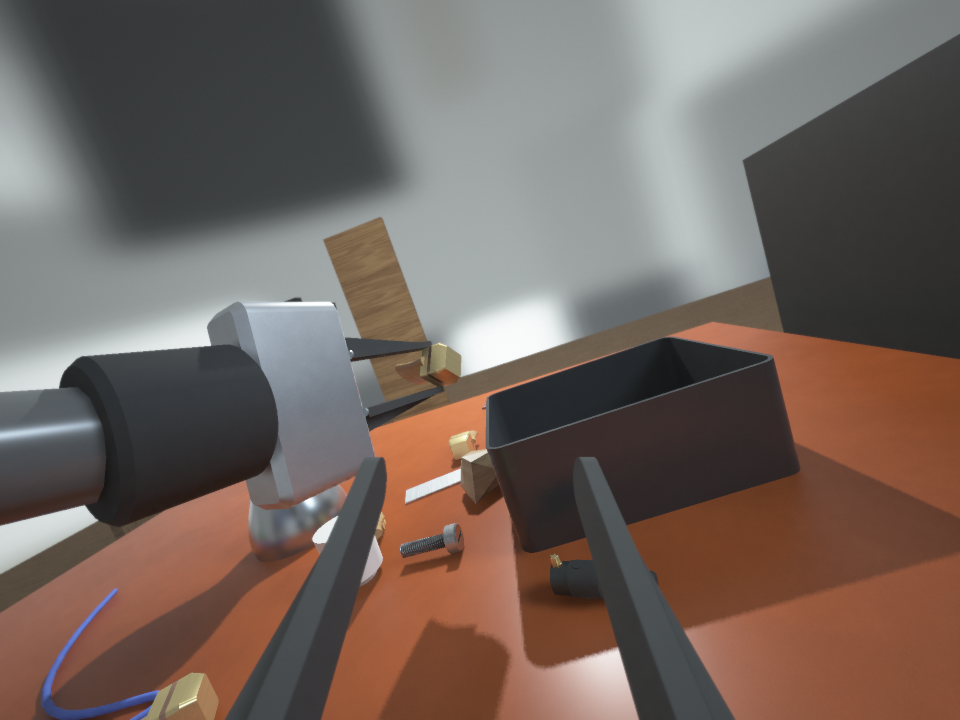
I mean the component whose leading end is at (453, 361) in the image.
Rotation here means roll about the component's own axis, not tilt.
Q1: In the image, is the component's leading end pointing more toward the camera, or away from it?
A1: Toward
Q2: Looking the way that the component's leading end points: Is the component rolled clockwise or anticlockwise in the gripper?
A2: Anticlockwise
